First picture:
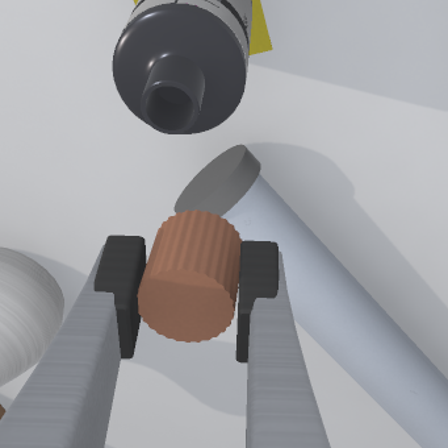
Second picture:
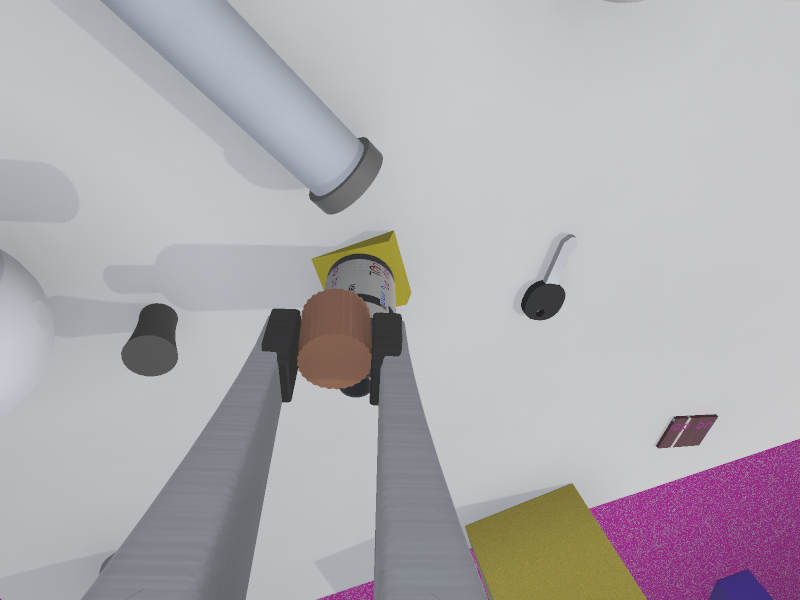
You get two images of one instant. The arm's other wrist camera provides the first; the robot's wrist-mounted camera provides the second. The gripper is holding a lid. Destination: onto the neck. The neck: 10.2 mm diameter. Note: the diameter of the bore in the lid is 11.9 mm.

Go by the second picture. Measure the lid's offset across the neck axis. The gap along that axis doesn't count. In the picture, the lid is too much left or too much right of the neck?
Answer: Too much left
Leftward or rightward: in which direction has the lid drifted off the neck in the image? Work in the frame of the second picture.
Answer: Leftward
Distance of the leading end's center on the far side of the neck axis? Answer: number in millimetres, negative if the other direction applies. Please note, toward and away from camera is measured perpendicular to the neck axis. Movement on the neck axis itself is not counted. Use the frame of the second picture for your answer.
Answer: -27
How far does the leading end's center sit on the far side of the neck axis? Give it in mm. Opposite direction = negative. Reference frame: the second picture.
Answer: -27
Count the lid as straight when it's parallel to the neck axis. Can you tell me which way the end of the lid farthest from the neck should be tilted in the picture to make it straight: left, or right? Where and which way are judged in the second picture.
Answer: Left
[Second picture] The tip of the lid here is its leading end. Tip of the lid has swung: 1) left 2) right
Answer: 1
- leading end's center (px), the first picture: (199, 246)
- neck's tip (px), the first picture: (169, 108)
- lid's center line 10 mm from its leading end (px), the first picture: (191, 280)
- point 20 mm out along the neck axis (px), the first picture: (152, 169)
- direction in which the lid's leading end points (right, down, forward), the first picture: [0.06, -0.59, 0.80]
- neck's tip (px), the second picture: (355, 385)
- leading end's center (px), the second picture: (336, 316)
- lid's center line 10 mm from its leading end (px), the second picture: (335, 341)
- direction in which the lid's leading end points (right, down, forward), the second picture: [-0.08, -0.60, 0.80]
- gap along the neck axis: 3 mm
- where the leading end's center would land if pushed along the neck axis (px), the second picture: (336, 309)
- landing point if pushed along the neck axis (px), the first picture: (200, 238)
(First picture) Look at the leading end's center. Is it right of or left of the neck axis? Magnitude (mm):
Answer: 10 mm right
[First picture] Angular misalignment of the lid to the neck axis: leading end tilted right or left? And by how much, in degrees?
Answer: 3 degrees right
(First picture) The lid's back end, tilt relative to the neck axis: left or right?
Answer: left
